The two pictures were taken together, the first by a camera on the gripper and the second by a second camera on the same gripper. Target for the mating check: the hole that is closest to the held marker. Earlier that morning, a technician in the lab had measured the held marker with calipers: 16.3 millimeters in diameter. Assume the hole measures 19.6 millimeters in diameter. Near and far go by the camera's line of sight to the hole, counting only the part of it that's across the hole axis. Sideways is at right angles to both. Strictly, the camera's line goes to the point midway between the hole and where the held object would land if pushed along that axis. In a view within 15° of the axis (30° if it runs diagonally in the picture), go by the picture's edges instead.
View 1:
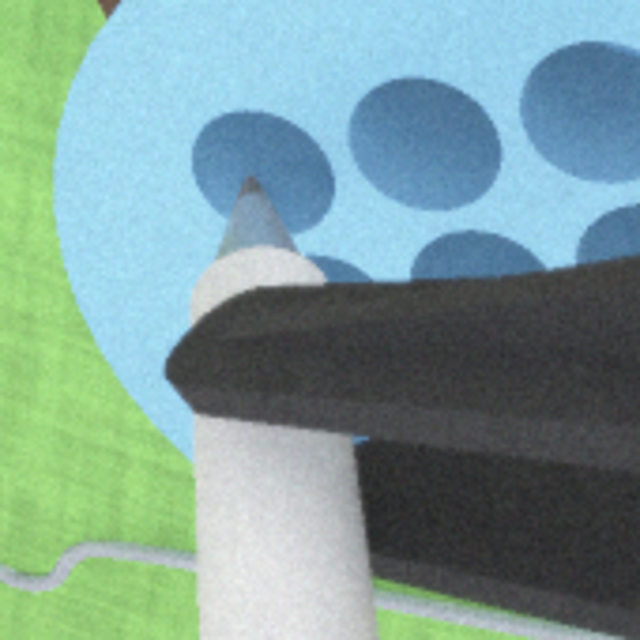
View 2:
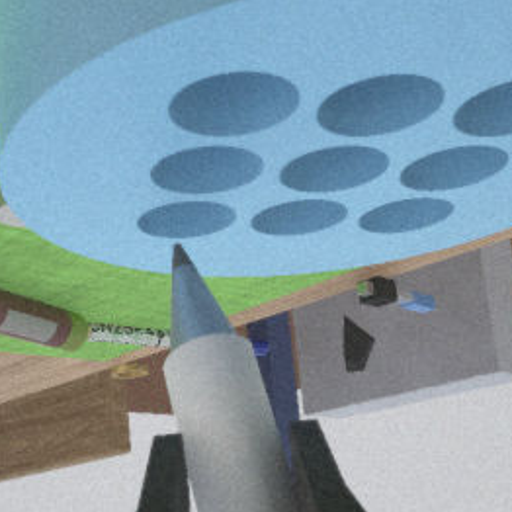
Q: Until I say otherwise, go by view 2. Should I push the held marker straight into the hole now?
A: Not yet. Swing the held marker's back end 8 deg to the left and 20 deg further from the camera, pivoting on its leading end. Shift the held marker 2.3 mm to the right and 2.0 mm further from the camera. Then guide it straight in.
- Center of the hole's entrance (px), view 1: (262, 174)
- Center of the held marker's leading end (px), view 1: (250, 181)
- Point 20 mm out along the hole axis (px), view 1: (211, 267)
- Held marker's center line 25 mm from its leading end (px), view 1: (260, 297)
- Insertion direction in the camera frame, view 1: [0.29, -0.63, 0.72]
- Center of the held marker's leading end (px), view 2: (177, 245)
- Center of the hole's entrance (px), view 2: (186, 220)
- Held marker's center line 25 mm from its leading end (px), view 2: (206, 352)
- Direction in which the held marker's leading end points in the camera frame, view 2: [-0.24, -0.83, 0.51]
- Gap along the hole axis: 5.7 mm
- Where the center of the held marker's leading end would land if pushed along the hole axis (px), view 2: (174, 217)
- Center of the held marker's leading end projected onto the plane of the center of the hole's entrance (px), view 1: (264, 156)
